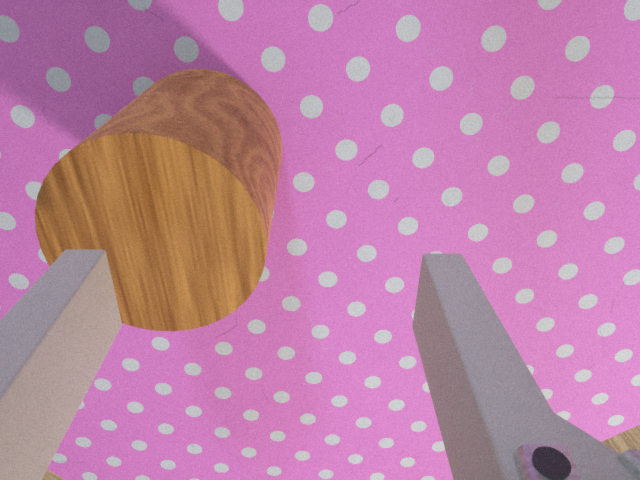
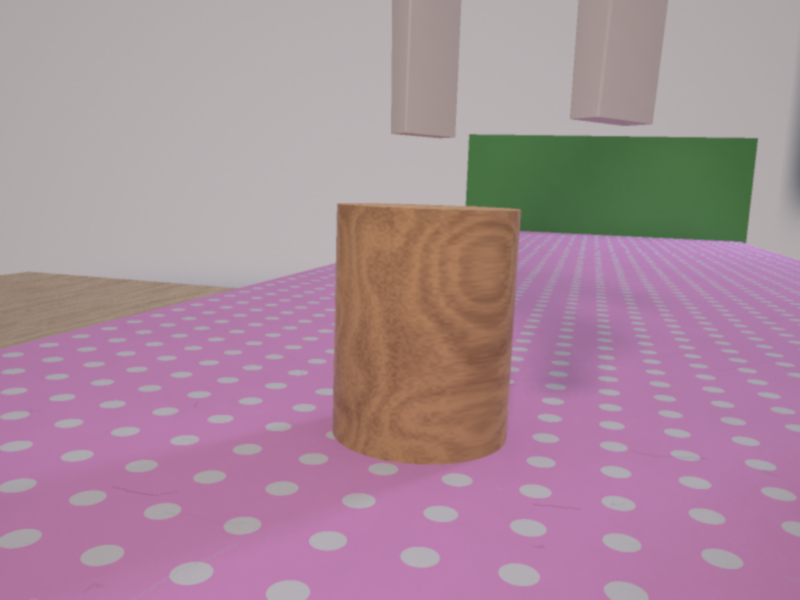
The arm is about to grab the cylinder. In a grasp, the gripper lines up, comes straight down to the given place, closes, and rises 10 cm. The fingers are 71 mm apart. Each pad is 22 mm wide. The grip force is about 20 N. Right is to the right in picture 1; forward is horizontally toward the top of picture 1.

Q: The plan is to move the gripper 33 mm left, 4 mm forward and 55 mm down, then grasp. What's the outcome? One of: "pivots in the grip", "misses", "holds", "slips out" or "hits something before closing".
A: holds

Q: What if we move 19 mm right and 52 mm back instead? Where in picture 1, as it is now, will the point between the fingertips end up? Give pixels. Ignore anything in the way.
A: (343, 439)

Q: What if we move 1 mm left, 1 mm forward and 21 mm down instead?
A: (267, 244)
